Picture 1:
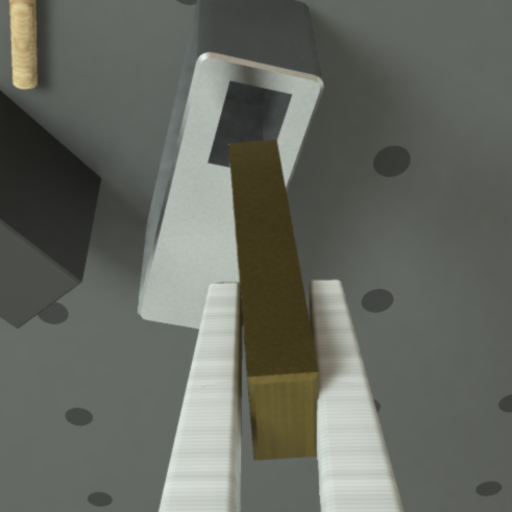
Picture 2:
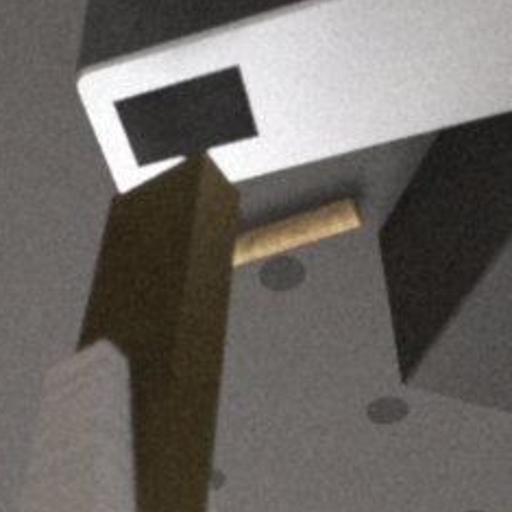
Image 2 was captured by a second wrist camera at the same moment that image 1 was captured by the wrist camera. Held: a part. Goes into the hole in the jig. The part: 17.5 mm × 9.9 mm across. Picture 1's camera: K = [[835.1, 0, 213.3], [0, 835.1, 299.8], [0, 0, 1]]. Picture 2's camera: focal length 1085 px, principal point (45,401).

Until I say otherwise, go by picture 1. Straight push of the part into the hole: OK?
No. Tilt the part's tail end 2.1 deg to the left and 3.9 deg away from the viewer, pivoting on its tip. Turn it 17.5 deg clockwise, as seen from its tail end. Then guide it straight in.
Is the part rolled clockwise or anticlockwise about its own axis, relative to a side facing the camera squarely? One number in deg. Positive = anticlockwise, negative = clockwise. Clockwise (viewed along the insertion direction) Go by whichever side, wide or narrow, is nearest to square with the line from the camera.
-3.7
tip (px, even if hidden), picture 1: (254,176)
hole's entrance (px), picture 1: (248,129)
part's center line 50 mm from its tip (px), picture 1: (273,330)
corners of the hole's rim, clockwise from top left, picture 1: (229,80), (292,94), (265,174), (207,163)
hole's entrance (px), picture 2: (185,119)
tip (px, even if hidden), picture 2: (175,192)
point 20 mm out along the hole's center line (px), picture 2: (183,190)
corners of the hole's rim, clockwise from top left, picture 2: (110,100), (239,63), (260,137), (137,169)
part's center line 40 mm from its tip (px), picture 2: (144,376)
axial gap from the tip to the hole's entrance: 21 mm
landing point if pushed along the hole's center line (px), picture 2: (179,118)
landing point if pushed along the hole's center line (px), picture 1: (251,126)
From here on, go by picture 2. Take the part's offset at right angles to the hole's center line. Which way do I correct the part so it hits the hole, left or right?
right
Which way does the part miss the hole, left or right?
left
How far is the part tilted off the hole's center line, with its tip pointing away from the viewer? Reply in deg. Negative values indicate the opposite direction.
-0.6
